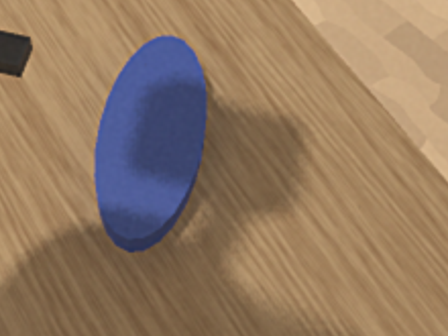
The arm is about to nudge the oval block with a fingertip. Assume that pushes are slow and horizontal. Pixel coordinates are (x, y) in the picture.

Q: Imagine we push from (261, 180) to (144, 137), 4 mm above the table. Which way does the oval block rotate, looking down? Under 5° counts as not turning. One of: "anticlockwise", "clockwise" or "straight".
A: straight
